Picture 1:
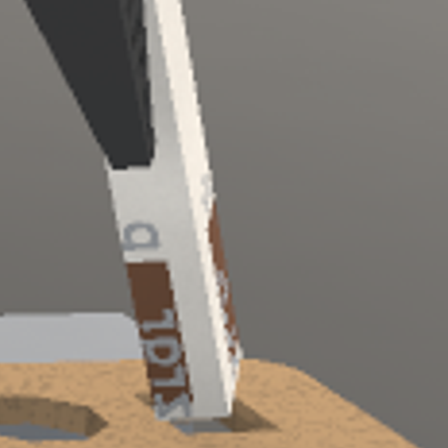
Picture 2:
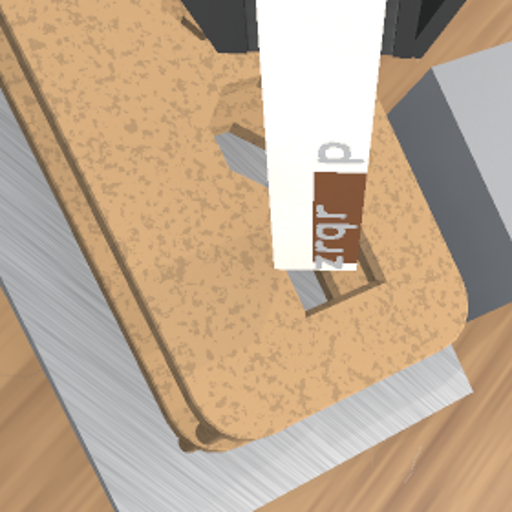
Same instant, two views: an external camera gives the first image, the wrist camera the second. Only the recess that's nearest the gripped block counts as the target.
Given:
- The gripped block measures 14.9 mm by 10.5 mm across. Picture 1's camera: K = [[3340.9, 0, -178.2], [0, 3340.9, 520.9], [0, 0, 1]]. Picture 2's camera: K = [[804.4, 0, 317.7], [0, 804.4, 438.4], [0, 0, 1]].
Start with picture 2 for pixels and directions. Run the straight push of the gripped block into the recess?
Not yet. Tilt the gripped block's back end 21 degrees right and 12 degrees down in the image, pivoting on its tip. Turn it 32 degrees counterclockwise, as seen from its back end. Move the gripped block 4.9 mm right and 1.0 mm down in the image. Then push it straight in.

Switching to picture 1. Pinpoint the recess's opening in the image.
[205, 411]

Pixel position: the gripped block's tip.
[199, 388]

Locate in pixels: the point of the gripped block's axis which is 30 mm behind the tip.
[167, 216]

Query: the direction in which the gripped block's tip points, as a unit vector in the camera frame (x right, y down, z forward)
[0.21, 0.77, 0.60]

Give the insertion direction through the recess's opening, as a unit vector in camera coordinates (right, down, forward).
[-0.06, 0.94, 0.33]

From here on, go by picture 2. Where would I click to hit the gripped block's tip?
[315, 245]

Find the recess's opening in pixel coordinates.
[330, 263]

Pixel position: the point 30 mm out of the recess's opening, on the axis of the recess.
[405, 202]

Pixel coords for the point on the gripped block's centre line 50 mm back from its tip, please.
[320, 22]

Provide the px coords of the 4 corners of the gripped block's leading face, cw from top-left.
[276, 220], [356, 222], [356, 271], [274, 269]

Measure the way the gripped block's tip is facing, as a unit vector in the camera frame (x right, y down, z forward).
[-0.01, 0.34, 0.94]

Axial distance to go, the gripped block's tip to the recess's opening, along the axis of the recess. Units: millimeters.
4.8 mm

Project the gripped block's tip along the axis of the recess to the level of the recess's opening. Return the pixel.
[306, 254]

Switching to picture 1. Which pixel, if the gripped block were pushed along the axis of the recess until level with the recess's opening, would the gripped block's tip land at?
[196, 420]

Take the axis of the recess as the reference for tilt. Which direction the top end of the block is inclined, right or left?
It is inclined to the left.

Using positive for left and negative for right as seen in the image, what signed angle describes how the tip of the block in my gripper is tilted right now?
-13°
